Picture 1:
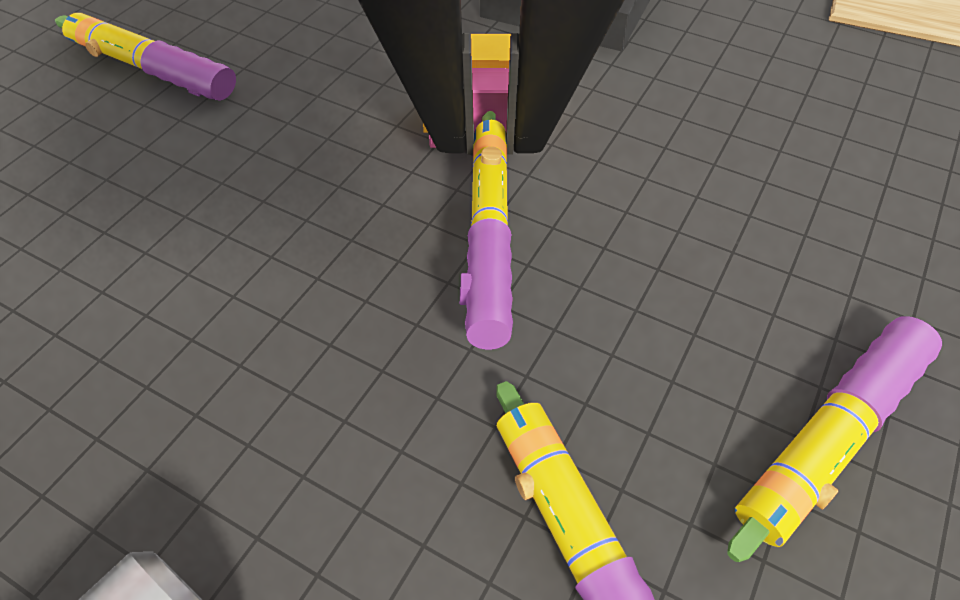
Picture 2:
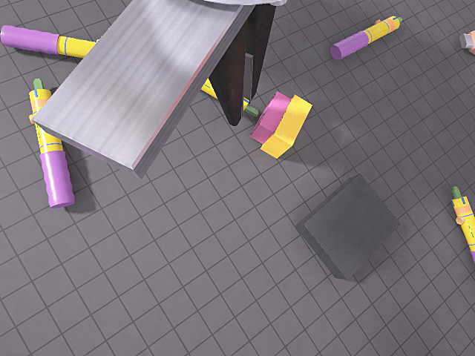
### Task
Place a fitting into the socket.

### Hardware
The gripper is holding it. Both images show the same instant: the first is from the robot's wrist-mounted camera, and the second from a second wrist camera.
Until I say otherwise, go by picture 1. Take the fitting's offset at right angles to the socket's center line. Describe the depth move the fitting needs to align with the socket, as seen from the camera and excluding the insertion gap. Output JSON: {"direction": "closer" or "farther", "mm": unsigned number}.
{"direction": "farther", "mm": 3.2}
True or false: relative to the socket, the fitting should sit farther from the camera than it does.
True
